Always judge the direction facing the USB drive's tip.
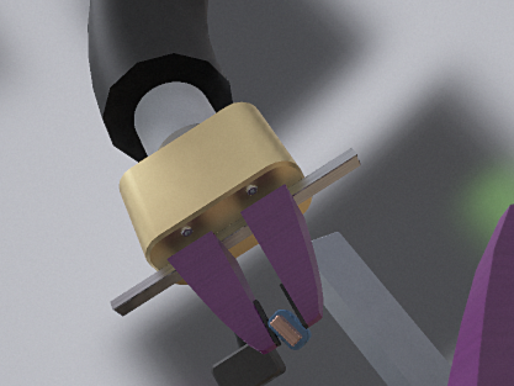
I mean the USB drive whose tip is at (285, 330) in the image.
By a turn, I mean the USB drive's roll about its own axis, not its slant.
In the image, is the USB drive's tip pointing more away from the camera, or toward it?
Toward
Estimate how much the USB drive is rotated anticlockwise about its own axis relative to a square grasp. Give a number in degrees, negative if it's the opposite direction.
13
